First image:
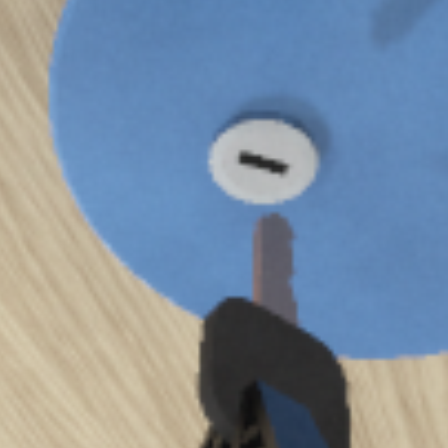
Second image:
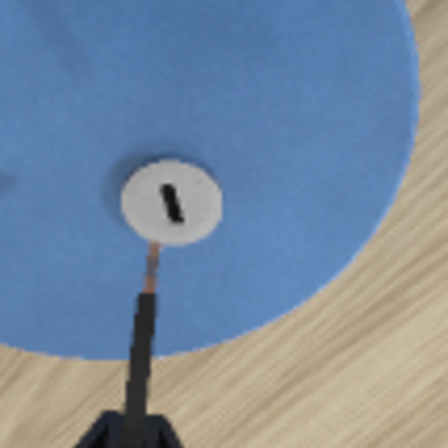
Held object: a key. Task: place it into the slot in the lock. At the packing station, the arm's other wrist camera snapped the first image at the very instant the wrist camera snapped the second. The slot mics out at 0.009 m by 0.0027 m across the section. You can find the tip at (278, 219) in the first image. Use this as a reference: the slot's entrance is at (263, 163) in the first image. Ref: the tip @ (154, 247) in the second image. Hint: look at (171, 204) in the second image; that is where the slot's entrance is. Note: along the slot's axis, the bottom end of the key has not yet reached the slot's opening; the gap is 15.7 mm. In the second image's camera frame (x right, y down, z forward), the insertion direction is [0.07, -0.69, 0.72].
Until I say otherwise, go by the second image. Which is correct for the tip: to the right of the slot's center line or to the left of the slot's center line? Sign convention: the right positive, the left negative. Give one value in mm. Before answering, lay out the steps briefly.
Tip at (154, 247), slot at (171, 204)
Gap along the axis ≈ 15.7 mm
Pushed straight in, it lands at (160, 196)
Its miss has a component of 12.5 px to the left
Scale that way ≈ 5.45 px/mm
Offset = 12.5 / 5.45 = 2.3 mm
Answer: -2.3
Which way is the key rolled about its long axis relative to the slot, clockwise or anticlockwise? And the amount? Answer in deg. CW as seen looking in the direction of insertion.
19° clockwise
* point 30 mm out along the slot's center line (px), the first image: (260, 285)
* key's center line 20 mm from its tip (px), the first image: (277, 308)
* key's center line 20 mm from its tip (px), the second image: (145, 323)
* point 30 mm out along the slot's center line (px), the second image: (161, 308)
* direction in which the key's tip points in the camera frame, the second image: [0.07, -0.69, 0.72]
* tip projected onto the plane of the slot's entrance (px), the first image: (278, 159)
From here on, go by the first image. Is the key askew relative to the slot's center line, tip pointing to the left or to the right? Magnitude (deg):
0°
